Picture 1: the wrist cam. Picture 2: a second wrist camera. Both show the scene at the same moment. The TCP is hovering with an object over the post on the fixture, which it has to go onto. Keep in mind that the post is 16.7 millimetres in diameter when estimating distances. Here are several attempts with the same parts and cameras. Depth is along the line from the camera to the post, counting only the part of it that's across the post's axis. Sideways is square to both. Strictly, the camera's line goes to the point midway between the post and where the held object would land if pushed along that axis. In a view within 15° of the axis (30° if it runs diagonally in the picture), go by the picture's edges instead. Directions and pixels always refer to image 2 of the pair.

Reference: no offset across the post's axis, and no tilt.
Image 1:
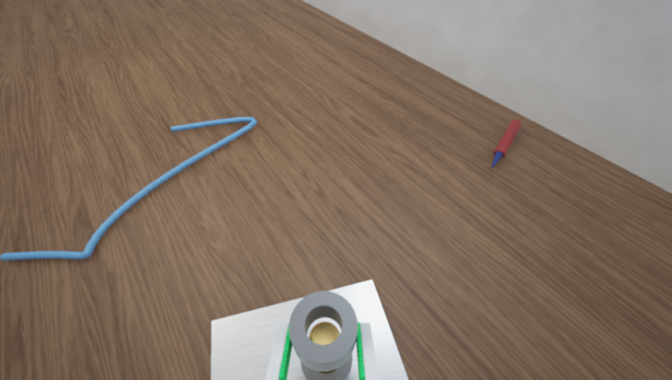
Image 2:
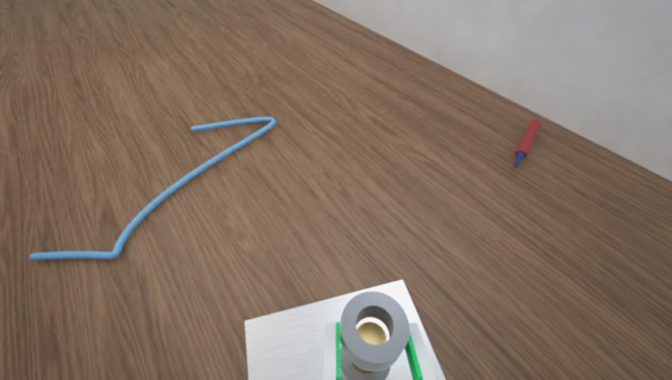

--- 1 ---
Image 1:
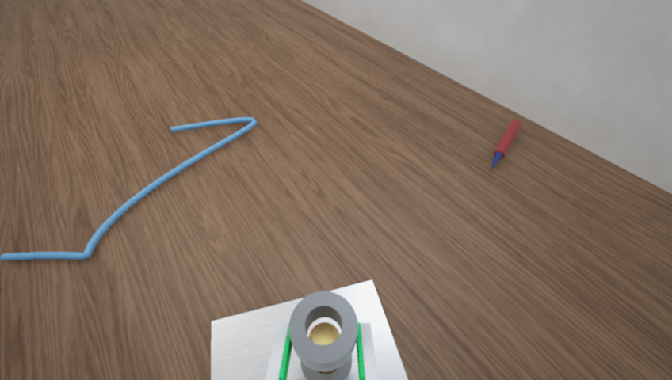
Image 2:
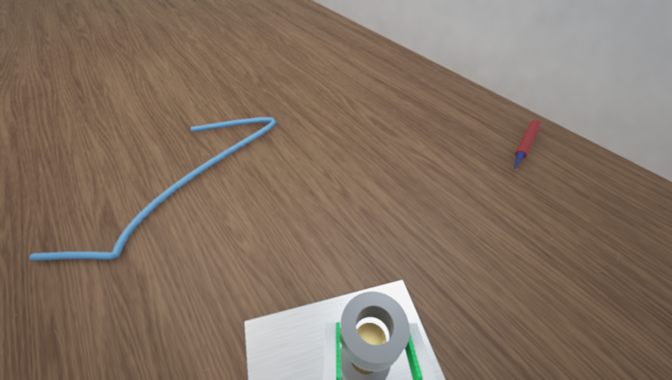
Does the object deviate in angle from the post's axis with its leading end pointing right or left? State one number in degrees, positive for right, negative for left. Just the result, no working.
0
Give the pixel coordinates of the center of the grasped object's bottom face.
[371, 335]
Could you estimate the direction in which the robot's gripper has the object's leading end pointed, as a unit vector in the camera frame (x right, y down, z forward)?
[-0.01, 0.66, 0.75]

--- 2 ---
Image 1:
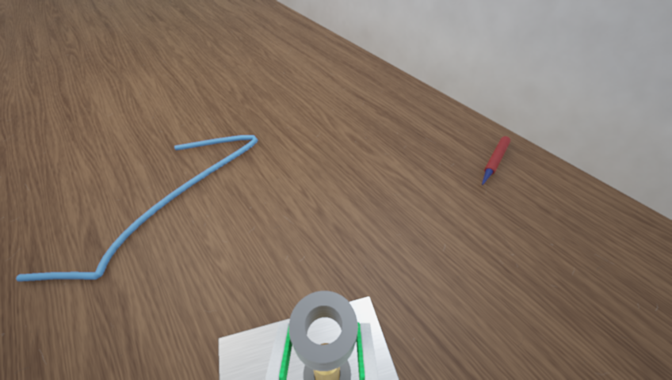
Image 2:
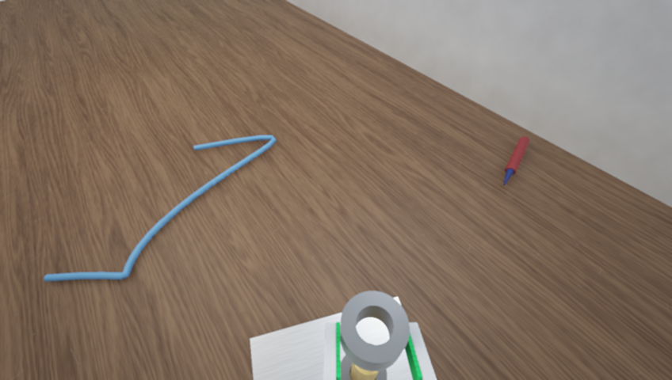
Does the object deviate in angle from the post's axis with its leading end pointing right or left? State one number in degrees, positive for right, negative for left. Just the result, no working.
0
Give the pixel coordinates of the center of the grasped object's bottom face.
[371, 335]
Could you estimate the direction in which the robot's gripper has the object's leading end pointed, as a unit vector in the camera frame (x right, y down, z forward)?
[0.00, 0.66, 0.75]

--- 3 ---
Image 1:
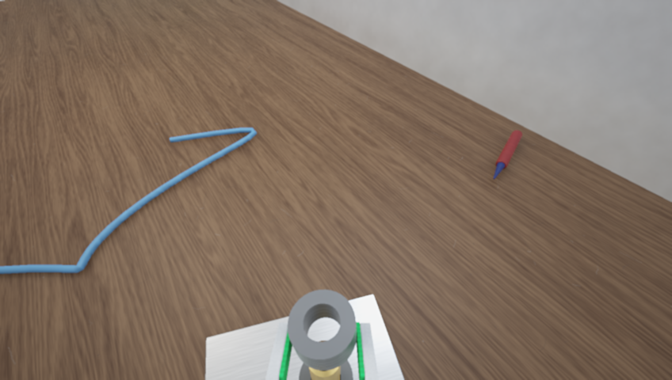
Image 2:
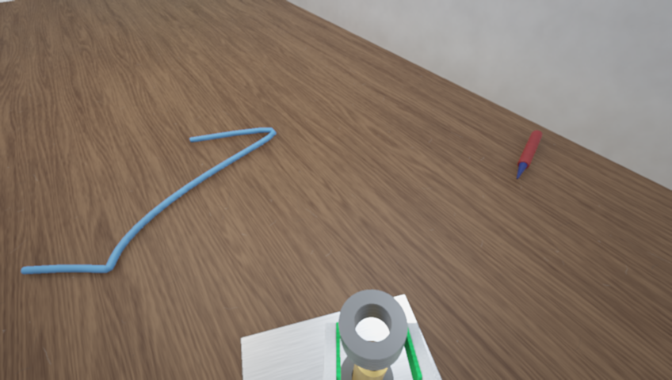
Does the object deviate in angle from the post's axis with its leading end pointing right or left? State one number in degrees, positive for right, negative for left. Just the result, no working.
4
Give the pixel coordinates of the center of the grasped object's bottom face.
[372, 335]
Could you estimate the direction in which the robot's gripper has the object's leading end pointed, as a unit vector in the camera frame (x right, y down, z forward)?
[0.07, 0.70, 0.71]
